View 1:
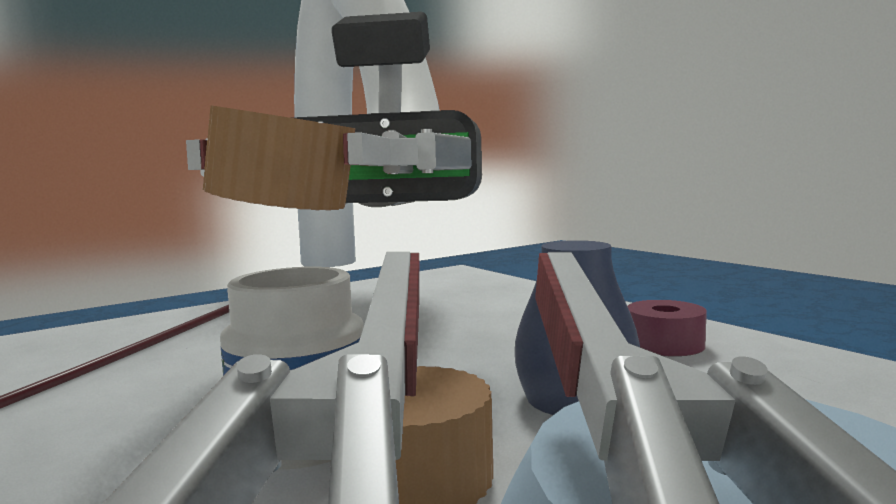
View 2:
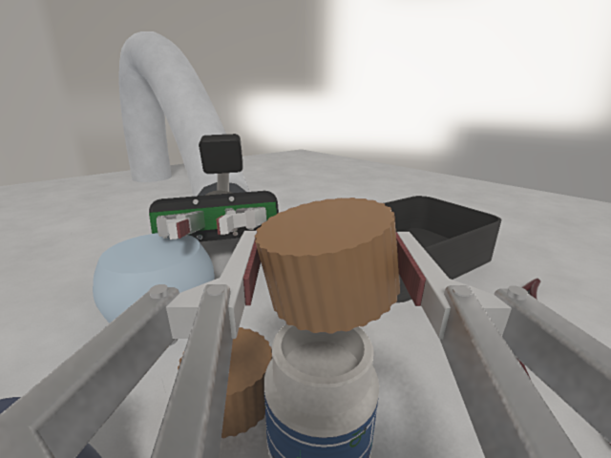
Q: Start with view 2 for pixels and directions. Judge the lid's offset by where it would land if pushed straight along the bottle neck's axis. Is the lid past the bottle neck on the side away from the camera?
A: No
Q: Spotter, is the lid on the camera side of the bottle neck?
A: Yes
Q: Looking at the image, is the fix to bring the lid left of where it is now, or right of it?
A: The fix is to bring it left.
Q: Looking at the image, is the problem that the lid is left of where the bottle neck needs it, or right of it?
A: It's right of it.
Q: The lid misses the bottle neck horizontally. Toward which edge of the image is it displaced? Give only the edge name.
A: right
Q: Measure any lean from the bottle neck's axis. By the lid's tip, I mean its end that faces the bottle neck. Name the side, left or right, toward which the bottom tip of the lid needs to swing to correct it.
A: left
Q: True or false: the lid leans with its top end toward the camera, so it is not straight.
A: True
